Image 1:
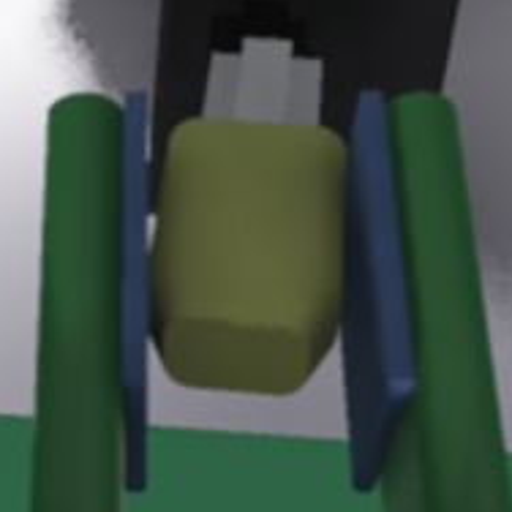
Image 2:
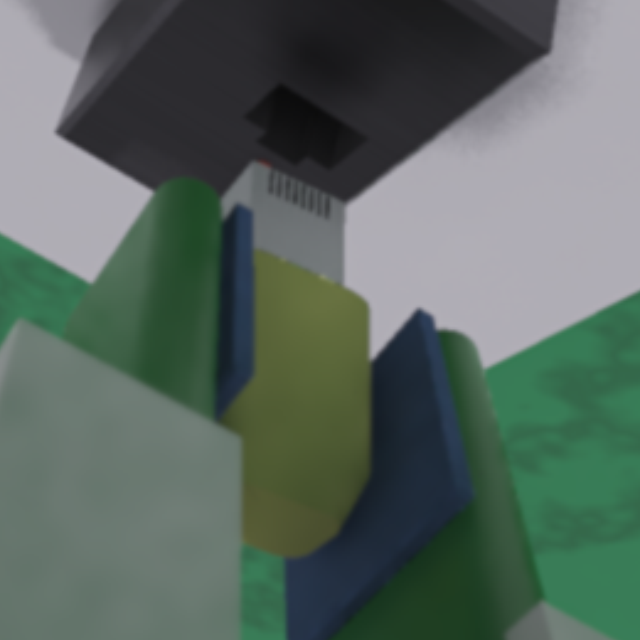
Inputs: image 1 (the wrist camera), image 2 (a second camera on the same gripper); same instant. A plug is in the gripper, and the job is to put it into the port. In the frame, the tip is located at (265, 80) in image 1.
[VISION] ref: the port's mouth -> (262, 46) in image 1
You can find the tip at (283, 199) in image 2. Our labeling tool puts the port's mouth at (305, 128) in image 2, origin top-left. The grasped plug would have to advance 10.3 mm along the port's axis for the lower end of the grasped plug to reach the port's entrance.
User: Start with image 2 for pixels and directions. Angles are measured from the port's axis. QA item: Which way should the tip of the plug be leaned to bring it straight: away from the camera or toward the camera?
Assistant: The tip should be leaned 6° toward the camera.
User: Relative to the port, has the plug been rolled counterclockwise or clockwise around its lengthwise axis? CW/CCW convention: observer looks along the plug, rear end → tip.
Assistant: counterclockwise
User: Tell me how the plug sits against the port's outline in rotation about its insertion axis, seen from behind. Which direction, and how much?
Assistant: Counterclockwise, 4 degrees
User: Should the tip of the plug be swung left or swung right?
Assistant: It should be swung right.
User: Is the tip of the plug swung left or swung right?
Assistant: It's swung left.
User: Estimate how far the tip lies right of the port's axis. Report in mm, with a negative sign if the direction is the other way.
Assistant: -0.3
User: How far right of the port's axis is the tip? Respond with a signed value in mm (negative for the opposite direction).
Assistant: -0.3
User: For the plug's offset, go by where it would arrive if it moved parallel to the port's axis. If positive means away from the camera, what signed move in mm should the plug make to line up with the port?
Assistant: -0.7 mm
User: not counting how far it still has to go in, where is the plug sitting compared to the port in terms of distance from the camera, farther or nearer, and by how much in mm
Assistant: farther, 0.7 mm
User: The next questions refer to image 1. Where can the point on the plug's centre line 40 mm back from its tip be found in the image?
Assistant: (237, 345)
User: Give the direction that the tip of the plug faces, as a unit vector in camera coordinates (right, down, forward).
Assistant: [0.13, -0.65, 0.75]
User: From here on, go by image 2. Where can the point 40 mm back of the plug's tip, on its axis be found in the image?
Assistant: (264, 507)
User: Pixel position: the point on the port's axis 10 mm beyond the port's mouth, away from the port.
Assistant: (287, 194)
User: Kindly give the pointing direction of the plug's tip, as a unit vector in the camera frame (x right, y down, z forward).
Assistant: [0.15, -0.79, 0.60]
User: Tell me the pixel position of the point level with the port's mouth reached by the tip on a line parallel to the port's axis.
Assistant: (301, 131)
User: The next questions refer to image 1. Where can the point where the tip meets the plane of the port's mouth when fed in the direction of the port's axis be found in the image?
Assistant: (262, 40)
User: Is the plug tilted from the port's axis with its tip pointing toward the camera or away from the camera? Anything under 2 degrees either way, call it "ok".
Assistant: toward
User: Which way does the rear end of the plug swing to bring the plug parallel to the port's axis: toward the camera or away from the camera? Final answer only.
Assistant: toward
